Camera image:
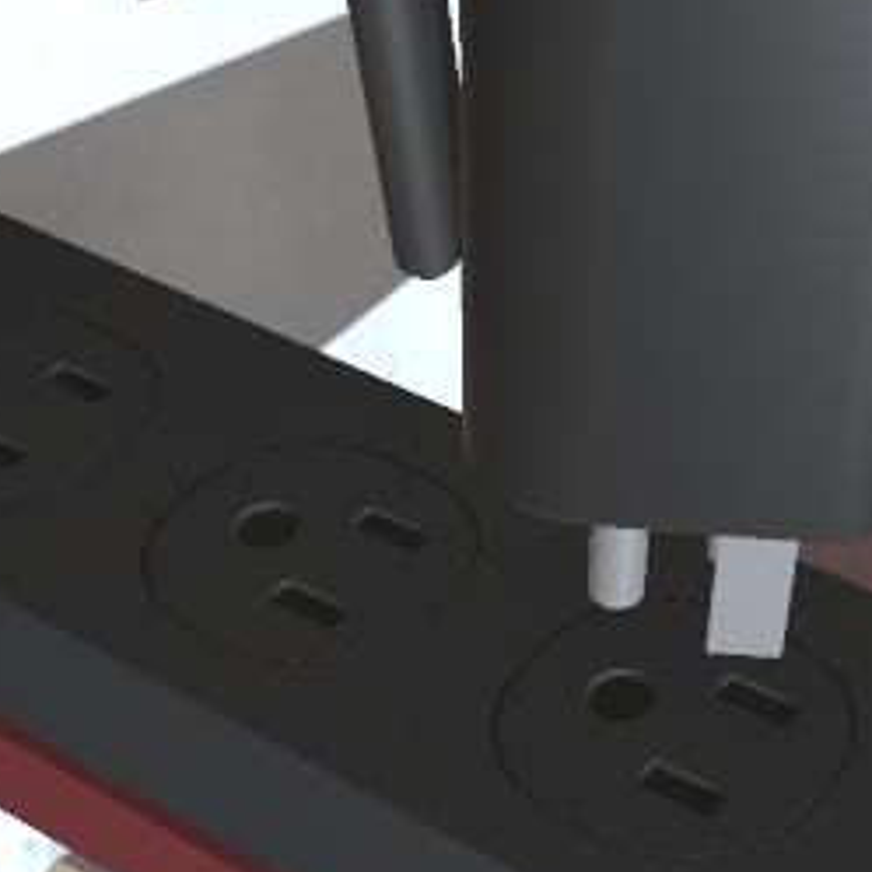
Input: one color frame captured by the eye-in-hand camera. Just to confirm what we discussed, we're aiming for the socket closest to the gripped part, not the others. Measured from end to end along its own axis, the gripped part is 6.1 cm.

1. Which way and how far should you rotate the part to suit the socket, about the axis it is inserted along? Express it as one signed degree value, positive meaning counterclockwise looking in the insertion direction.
-33°
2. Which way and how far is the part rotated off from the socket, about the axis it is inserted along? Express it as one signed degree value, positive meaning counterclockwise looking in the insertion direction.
+33°
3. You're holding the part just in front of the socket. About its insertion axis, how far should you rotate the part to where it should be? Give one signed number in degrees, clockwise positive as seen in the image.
+33°
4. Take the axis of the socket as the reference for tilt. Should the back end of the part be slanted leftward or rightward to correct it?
It should be slanted leftward.
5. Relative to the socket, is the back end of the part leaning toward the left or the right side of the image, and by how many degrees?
Toward the right side, 5 degrees
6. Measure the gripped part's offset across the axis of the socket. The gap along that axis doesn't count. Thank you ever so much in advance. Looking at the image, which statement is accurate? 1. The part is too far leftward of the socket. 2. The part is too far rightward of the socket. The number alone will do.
2
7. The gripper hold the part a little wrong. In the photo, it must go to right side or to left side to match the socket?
Left side
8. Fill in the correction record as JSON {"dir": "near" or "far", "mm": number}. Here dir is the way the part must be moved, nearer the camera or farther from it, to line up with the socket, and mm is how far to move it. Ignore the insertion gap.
{"dir": "near", "mm": 1.4}
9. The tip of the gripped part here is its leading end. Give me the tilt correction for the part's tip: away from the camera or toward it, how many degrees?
Away from the camera, 5°
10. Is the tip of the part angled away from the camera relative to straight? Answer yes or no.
no
